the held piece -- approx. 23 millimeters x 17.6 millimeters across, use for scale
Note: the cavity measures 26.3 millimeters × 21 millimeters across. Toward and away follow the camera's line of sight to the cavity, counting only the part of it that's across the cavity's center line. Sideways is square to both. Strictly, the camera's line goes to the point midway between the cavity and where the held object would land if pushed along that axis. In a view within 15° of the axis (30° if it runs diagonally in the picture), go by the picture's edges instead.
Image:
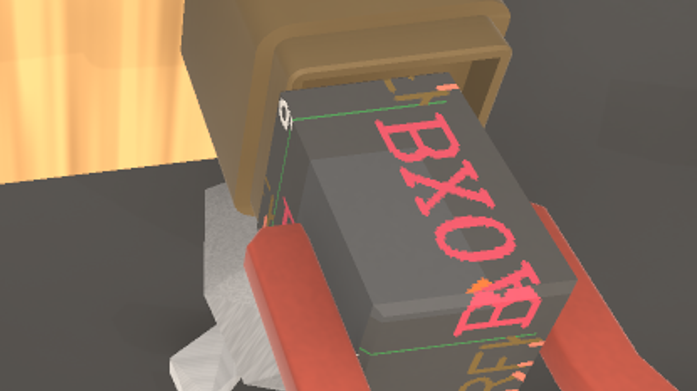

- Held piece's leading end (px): (343, 149)
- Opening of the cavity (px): (378, 151)
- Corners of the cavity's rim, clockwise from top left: (303, 80), (500, 57), (443, 211), (273, 232)
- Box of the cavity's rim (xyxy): [273, 57, 500, 232]
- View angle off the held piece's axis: 54 degrees
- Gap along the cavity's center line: 1 mm
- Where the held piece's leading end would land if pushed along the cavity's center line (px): (341, 143)
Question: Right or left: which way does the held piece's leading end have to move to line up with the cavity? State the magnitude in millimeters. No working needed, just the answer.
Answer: Right, 3 mm
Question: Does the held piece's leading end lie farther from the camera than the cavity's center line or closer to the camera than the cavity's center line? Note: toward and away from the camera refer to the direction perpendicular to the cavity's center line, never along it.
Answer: Closer
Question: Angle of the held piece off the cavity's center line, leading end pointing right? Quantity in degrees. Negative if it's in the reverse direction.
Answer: 0
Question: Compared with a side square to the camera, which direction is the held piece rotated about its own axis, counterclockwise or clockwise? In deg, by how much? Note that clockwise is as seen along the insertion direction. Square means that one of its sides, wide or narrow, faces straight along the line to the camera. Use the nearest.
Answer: Clockwise, 24 degrees
